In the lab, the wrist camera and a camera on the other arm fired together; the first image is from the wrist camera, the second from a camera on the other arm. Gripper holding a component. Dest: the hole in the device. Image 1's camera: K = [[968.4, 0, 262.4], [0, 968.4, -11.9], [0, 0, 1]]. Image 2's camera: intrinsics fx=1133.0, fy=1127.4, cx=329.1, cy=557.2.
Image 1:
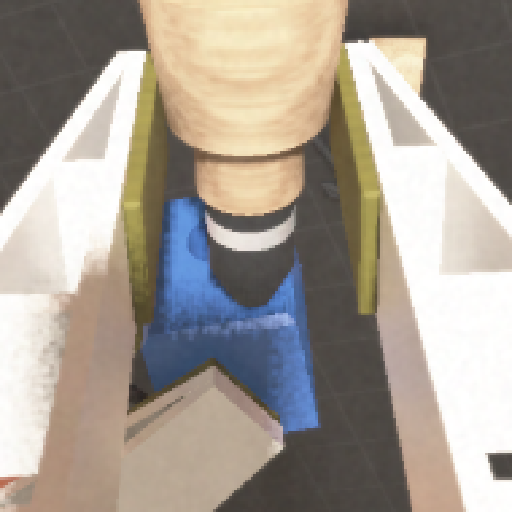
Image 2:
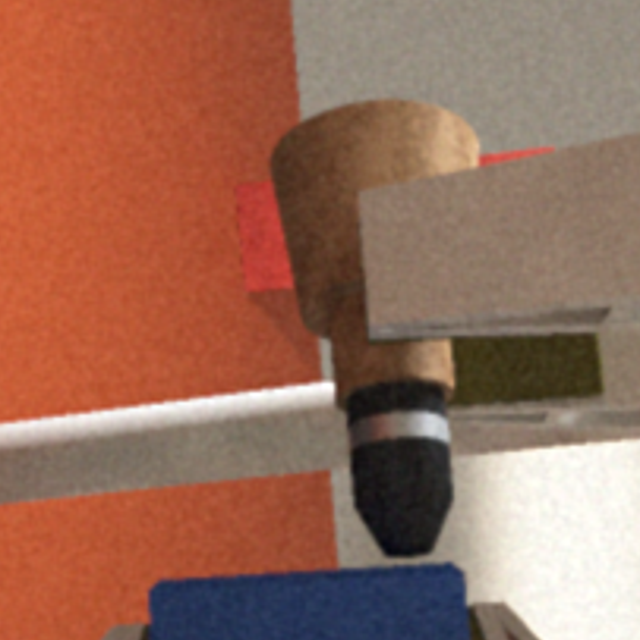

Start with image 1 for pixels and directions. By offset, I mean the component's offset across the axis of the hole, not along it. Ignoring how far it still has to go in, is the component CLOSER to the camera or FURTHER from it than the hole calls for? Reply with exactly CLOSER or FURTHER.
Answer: CLOSER
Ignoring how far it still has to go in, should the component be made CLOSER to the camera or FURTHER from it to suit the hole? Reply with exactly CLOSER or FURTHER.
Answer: FURTHER
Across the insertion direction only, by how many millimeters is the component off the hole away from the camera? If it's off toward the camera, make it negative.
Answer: -18 mm
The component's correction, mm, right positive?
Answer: -2 mm
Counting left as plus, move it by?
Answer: 2 mm
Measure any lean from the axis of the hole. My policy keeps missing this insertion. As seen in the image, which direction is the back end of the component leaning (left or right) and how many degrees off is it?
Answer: Right, 9 degrees
